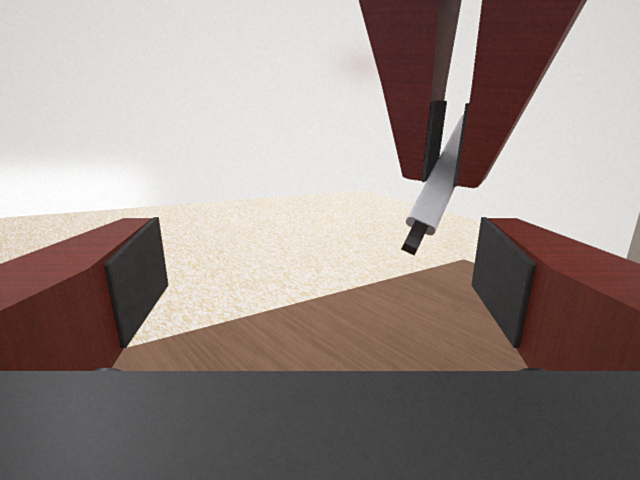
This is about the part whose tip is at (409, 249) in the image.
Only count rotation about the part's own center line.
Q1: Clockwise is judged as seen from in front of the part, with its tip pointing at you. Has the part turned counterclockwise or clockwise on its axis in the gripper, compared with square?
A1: clockwise
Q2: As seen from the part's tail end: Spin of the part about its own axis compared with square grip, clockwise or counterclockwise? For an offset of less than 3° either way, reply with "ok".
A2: counterclockwise
